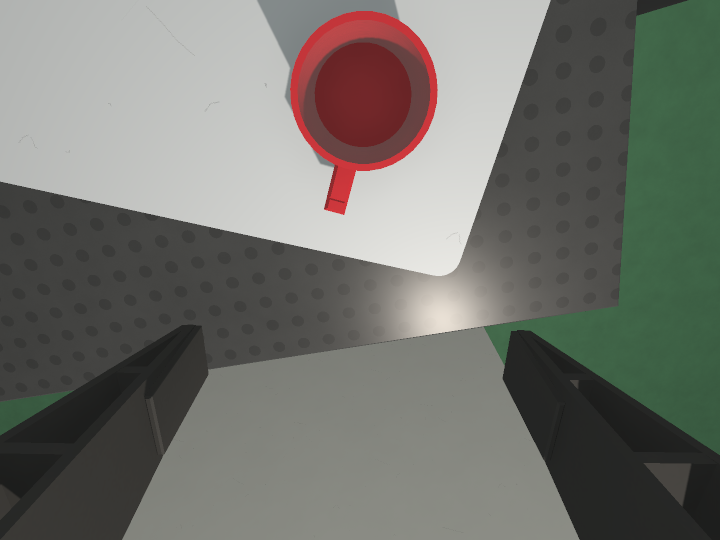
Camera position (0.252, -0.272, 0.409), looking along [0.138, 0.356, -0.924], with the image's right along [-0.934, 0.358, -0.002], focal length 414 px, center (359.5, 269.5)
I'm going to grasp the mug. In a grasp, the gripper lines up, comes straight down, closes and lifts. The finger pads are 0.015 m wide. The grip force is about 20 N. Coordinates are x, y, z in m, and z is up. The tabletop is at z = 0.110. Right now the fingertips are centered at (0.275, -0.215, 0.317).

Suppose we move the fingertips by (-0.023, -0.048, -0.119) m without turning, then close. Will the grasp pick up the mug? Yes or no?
No
